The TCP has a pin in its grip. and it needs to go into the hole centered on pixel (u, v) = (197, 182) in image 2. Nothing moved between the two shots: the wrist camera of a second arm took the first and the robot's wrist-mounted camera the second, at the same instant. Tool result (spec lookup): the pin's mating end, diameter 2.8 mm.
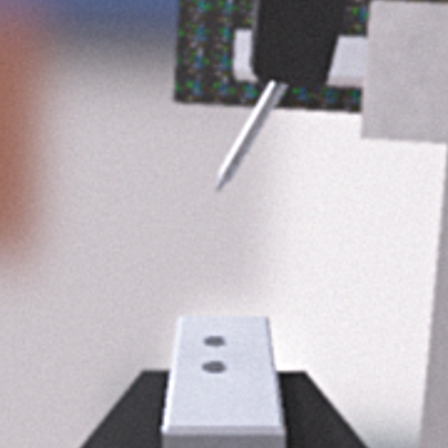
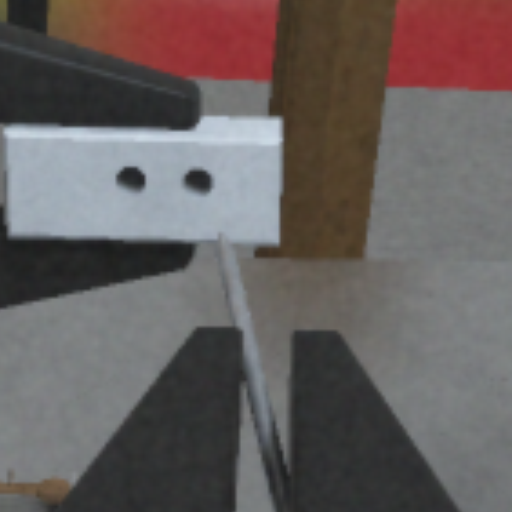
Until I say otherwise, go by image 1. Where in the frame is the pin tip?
(215, 193)
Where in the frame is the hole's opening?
(215, 341)
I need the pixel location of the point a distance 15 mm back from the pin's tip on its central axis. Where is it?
(256, 122)
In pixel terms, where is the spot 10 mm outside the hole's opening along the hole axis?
(215, 292)
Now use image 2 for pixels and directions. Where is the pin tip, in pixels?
(220, 231)
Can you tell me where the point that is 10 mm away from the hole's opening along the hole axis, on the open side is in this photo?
(193, 198)
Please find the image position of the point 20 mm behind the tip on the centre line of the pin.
(245, 339)
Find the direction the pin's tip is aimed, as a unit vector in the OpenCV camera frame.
[-0.18, -0.72, 0.67]
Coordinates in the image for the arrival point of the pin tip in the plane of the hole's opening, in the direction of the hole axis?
(227, 183)
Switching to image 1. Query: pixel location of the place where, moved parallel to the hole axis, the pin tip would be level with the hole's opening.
(216, 330)
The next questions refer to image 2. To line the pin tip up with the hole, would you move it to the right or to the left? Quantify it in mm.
Left, 5.1 mm
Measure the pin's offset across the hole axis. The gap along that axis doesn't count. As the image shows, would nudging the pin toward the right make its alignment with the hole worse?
Yes
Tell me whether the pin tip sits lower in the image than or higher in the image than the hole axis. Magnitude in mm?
Lower, 0.1 mm
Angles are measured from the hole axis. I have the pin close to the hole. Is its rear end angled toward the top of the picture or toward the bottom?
Bottom
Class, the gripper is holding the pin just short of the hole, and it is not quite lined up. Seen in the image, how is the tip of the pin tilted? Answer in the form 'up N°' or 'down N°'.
up 30.7°
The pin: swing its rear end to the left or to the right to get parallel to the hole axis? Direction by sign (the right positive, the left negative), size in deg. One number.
-11.8
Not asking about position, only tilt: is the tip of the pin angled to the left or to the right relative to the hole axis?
Left
